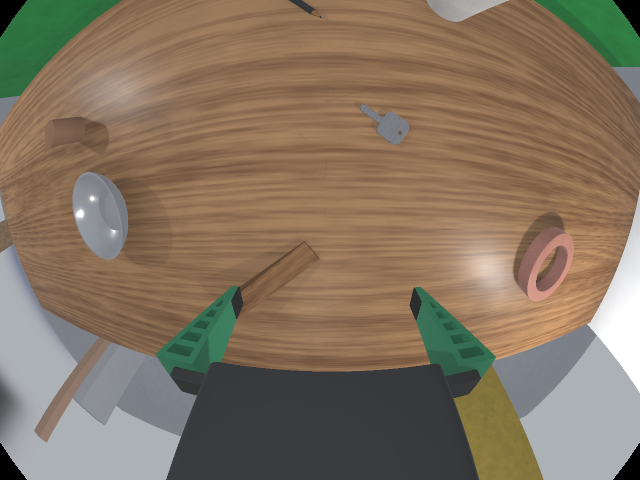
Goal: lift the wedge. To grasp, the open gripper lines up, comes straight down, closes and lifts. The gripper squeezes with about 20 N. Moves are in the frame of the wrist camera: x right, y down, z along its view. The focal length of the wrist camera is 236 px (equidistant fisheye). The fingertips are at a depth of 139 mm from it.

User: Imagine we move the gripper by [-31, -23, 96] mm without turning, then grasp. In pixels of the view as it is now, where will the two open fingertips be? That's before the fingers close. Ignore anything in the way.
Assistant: [242, 251] and [346, 252]

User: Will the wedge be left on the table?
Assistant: Yes
